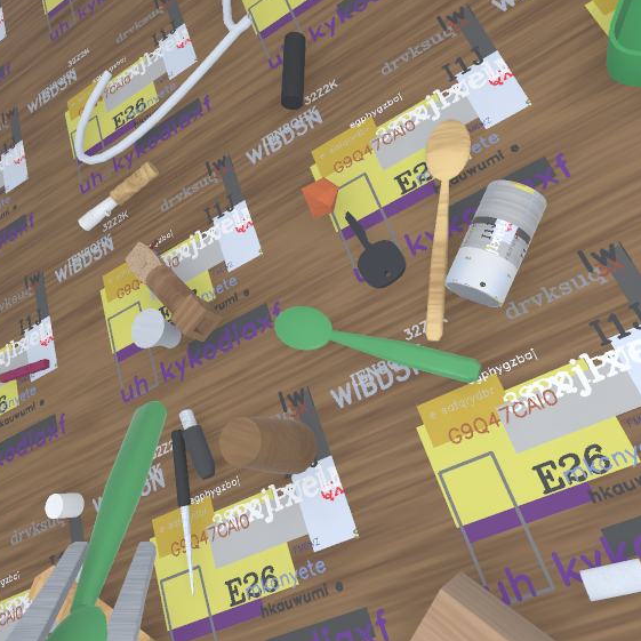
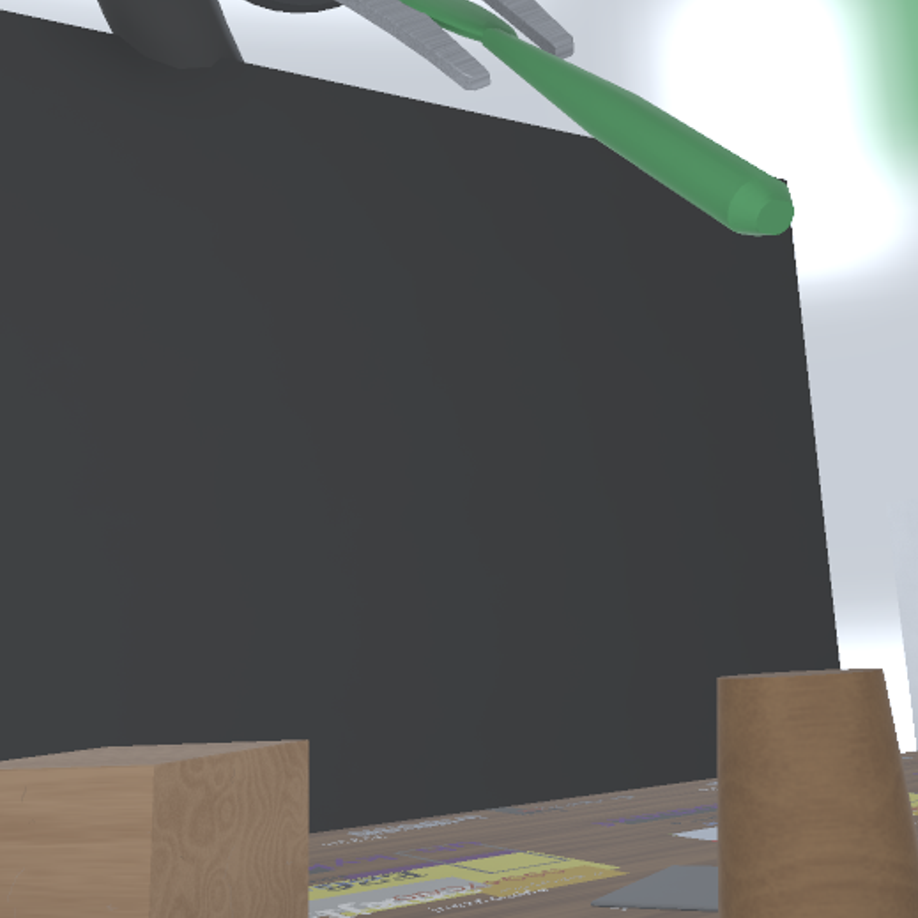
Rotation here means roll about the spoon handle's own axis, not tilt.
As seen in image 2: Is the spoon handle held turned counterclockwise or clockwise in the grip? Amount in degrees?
30 deg clockwise
